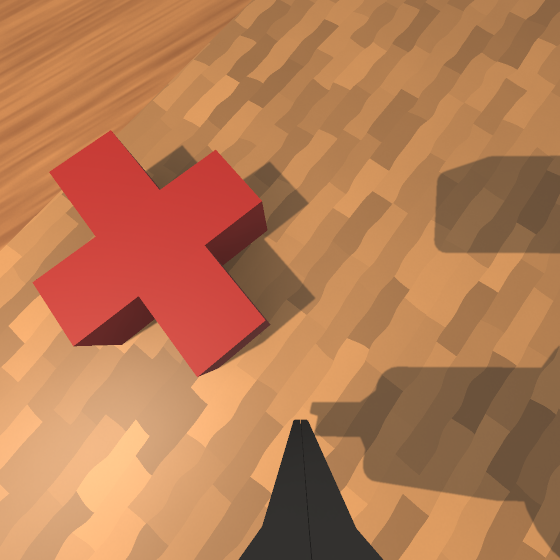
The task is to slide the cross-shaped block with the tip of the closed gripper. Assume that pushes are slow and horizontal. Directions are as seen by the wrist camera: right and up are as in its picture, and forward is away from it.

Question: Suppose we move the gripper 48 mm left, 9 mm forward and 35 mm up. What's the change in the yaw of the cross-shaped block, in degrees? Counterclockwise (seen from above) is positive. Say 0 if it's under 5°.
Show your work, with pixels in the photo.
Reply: The push goes from (300, 423) to (178, 324).
In the photo, it goes mostly left.
The center of mass is at (166, 252). Projected to the push's height, it's at (170, 255).
The push's line passes below the center of mass.
Pushing left, below the center of mass, turns it clockwise.
Answer: -13

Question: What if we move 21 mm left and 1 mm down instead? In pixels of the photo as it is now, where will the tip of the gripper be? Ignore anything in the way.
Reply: (242, 426)

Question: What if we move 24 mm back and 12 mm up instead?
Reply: (307, 423)

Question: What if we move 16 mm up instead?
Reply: (300, 380)
